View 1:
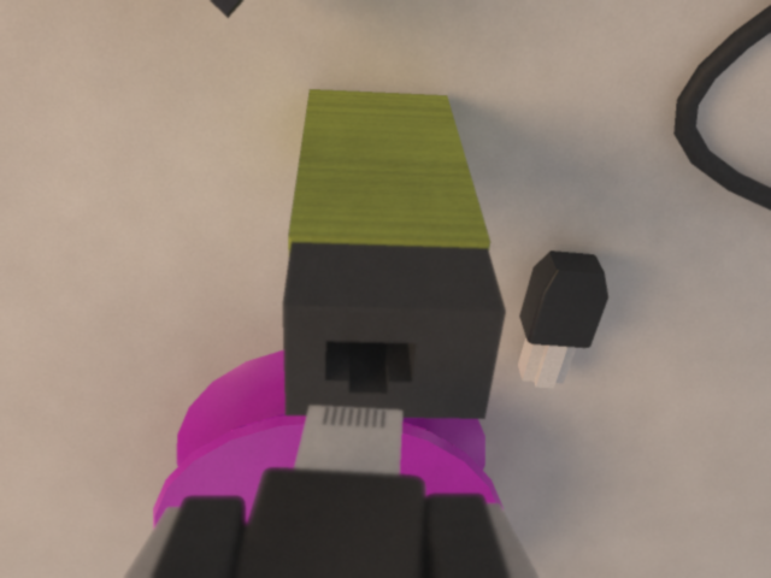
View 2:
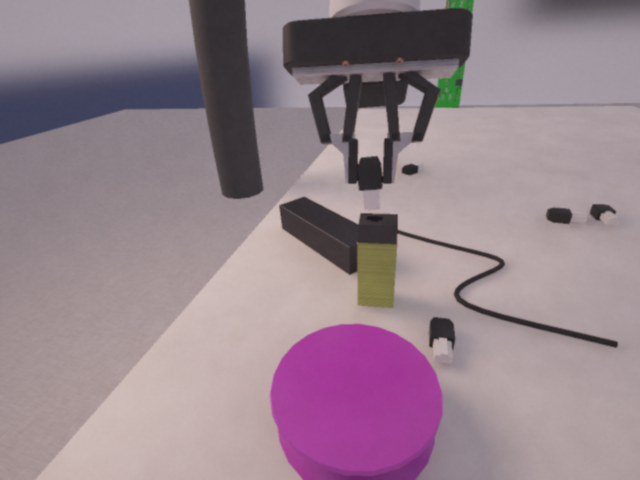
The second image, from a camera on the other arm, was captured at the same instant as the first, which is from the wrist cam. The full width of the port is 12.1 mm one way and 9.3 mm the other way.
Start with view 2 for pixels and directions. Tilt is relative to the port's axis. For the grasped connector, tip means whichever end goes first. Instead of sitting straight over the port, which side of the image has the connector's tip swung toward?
Right

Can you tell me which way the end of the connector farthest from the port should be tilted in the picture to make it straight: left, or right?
Right

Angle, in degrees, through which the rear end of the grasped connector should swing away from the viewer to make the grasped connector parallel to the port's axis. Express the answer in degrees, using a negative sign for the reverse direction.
-9

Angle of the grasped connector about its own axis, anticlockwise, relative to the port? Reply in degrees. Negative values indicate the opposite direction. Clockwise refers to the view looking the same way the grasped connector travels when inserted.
2

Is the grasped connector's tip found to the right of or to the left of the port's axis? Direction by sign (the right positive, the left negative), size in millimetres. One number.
-2

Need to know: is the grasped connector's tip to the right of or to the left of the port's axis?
Left

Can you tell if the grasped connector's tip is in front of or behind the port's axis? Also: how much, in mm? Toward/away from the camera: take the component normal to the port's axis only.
In front, 3 mm

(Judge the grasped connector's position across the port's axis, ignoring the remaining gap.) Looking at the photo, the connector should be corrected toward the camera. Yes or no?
No
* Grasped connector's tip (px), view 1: [355, 428]
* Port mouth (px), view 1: [370, 362]
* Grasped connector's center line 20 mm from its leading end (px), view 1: [338, 549]
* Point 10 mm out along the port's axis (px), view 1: [371, 415]
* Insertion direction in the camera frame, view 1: [-0.04, -0.58, 0.82]
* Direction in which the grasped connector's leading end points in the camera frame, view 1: [0.05, -0.44, 0.90]
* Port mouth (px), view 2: [374, 218]
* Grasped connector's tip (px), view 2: [372, 208]
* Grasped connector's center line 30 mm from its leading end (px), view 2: [369, 167]
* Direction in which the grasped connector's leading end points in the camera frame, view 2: [0.13, 0.92, 0.37]
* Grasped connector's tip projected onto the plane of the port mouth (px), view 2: [372, 219]
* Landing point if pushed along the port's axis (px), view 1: [355, 376]

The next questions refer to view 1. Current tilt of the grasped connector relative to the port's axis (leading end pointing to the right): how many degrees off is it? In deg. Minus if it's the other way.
5
